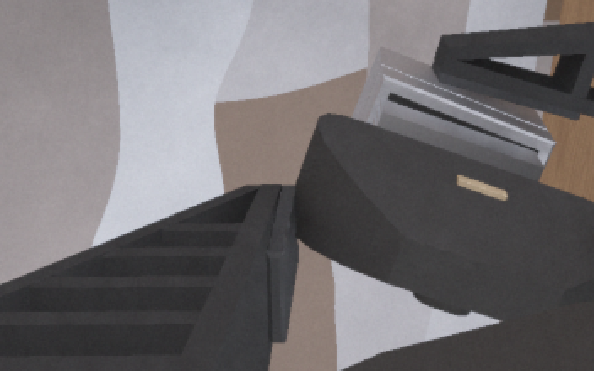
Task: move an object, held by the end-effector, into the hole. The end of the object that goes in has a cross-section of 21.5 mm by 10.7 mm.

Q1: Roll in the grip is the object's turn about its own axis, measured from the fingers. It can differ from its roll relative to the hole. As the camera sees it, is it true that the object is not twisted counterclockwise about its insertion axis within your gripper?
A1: Yes
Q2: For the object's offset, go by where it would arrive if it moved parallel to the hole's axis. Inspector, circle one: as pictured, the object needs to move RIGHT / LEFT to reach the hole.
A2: Right
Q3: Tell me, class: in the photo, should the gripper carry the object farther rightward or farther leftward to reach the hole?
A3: It should carry it farther rightward.
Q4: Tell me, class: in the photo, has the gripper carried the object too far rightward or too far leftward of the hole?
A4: It has carried it too far leftward.
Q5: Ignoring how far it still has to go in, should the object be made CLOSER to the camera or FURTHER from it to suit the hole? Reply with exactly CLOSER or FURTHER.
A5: FURTHER
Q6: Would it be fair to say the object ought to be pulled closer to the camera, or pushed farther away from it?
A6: pushed
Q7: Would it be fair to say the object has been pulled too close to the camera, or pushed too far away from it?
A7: pulled
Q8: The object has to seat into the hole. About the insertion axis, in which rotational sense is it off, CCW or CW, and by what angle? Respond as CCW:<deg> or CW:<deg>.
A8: CCW:2
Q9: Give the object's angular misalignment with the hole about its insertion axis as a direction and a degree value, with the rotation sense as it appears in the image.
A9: anticlockwise 2 deg
